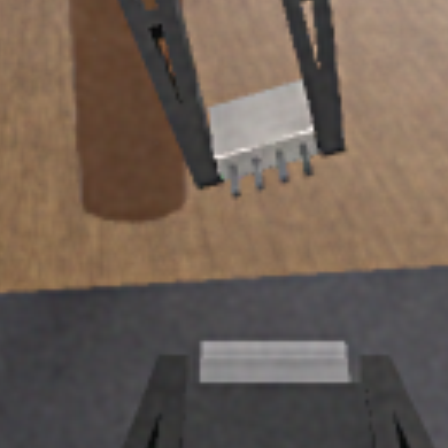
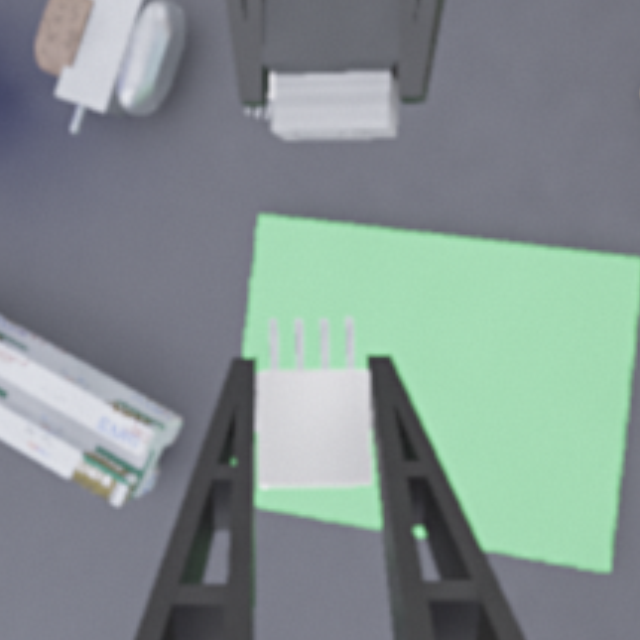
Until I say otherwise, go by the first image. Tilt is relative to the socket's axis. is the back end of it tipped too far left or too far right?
left
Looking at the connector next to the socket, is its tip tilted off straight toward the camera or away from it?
Its tip is tilted off away from the camera.
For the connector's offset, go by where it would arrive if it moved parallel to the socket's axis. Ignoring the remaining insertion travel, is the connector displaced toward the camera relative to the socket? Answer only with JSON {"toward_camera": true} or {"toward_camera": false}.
{"toward_camera": true}
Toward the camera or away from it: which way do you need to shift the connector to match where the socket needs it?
Away
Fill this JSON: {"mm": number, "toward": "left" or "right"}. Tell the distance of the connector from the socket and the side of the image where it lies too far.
{"mm": 0.8, "toward": "right"}
